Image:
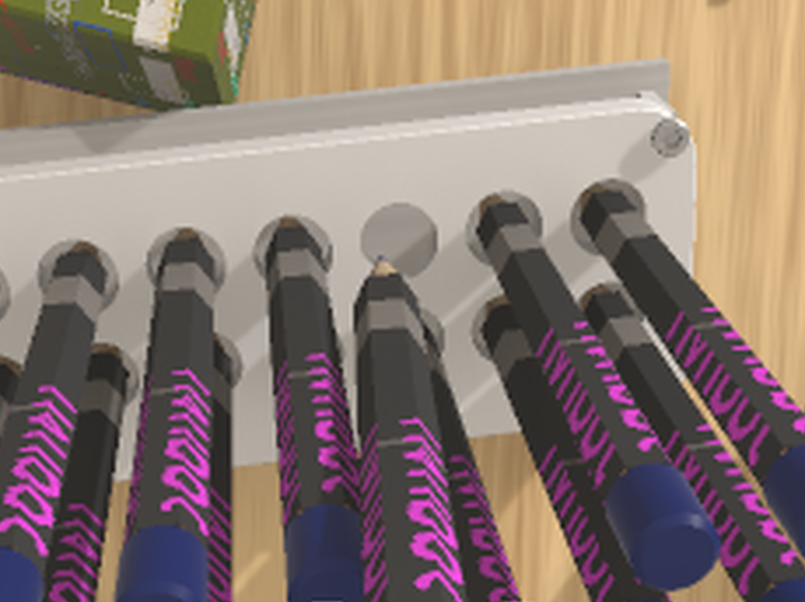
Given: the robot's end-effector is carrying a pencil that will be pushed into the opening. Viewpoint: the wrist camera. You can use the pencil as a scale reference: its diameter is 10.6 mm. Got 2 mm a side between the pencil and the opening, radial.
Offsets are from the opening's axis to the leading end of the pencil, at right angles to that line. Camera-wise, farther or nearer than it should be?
Nearer

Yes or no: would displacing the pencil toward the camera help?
No

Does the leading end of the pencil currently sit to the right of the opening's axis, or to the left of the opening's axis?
left

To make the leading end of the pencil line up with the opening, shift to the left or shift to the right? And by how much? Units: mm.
right, 4.0 mm

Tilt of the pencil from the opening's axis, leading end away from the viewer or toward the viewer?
away

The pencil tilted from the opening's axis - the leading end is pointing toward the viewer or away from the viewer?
away
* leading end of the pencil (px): (381, 259)
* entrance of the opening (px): (399, 242)
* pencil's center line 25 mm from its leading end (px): (385, 304)
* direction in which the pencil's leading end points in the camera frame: [-0.06, -0.52, 0.85]
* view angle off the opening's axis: 19.6°
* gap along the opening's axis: 9.8 mm
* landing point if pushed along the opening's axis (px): (376, 241)
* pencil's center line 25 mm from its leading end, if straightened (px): (395, 311)
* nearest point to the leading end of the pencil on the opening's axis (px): (405, 260)
